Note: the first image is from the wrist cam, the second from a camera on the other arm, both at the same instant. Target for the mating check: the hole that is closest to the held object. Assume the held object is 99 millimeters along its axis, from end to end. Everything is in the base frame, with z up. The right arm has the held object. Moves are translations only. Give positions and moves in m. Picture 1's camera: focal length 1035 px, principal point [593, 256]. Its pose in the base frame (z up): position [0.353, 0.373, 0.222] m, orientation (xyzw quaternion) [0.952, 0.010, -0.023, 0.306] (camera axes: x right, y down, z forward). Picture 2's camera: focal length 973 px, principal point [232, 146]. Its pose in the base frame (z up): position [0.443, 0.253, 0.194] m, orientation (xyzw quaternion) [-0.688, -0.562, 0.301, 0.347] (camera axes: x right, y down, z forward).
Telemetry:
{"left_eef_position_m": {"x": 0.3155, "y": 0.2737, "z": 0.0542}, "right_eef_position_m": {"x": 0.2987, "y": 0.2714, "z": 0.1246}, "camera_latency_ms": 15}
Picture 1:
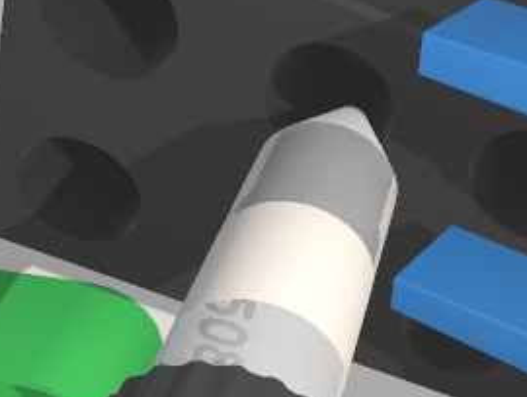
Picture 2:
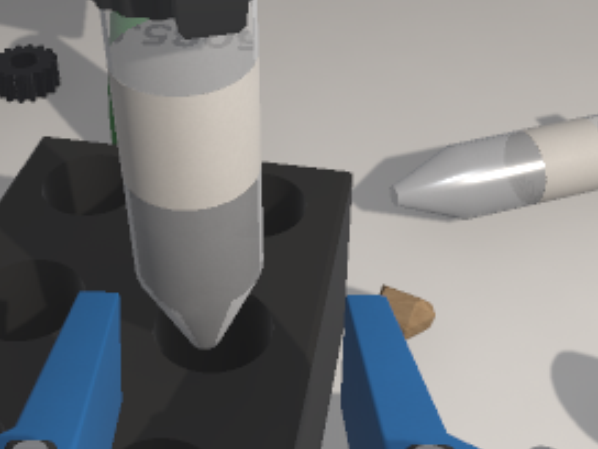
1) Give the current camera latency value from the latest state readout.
15 ms
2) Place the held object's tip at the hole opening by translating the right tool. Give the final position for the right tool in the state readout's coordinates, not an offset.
{"x": 0.2940, "y": 0.2739, "z": 0.1227}
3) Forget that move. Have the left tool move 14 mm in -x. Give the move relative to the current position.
{"x": -0.0140, "y": 0.0000, "z": 0.0000}
